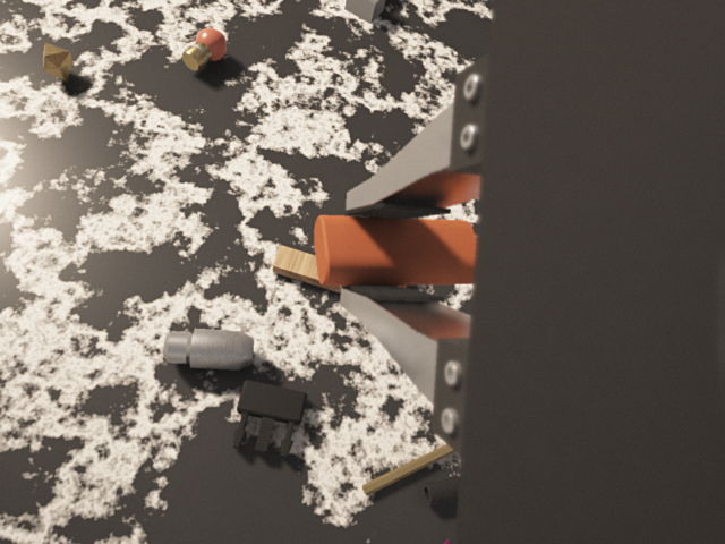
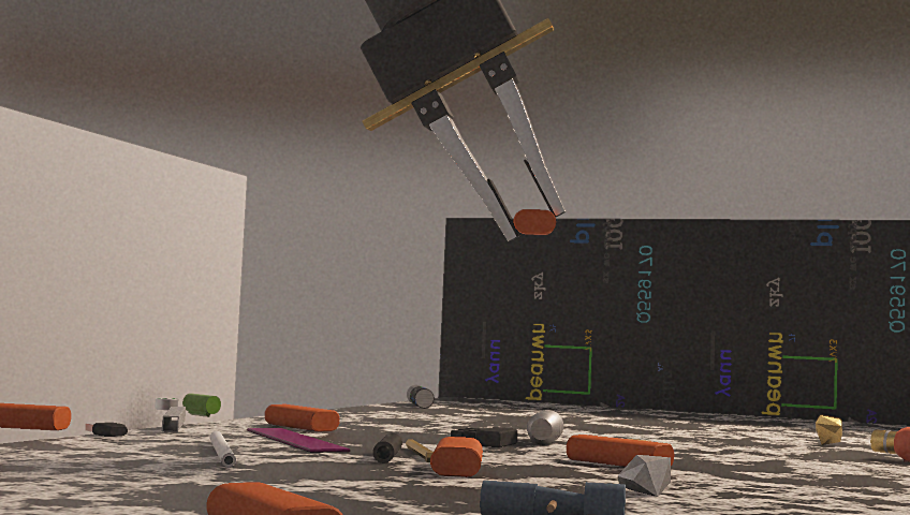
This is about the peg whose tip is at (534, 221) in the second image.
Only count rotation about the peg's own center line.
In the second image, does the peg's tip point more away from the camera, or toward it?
toward

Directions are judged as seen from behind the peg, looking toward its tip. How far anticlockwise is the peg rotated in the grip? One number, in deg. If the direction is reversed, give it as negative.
29.9

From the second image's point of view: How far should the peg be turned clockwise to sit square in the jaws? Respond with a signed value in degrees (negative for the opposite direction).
-29.9
